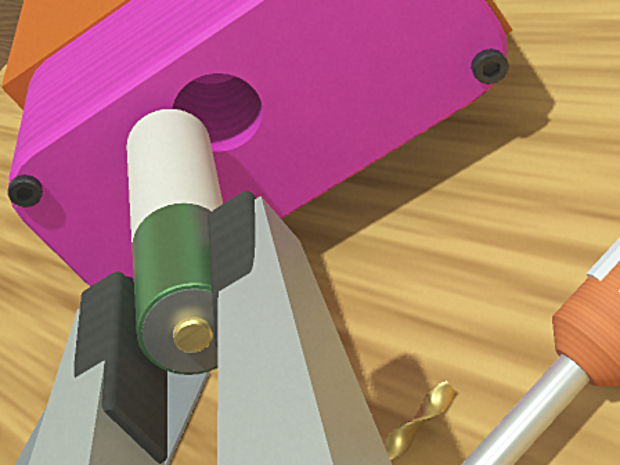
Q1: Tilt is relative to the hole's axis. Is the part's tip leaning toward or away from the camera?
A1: It's leaning away from the camera.

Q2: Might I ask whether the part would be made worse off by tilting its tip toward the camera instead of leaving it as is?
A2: No

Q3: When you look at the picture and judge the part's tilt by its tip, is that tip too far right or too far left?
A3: The tip is too far left.

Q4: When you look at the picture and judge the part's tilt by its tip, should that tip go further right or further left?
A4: The tip should go further right.

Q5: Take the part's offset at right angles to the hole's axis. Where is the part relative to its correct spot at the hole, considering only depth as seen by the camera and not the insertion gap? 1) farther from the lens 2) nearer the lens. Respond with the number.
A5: 1

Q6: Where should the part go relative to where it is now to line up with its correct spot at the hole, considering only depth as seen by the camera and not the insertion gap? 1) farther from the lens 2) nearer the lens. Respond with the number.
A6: 2

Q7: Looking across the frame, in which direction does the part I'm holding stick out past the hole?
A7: To the left.
